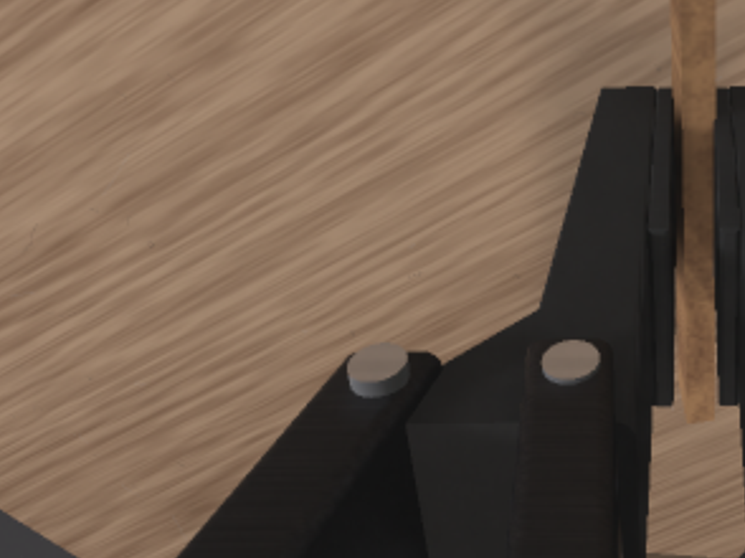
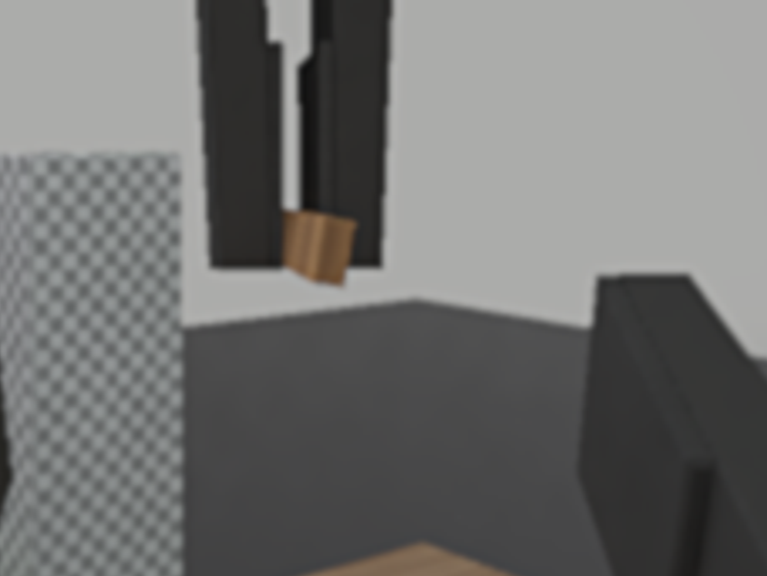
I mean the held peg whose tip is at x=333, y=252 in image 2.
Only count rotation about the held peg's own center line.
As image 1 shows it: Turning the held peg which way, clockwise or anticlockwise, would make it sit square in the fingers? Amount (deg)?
Clockwise, 9°

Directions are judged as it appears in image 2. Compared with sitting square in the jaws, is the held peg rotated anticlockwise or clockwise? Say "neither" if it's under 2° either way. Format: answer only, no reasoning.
Clockwise

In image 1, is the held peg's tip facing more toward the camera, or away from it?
Away
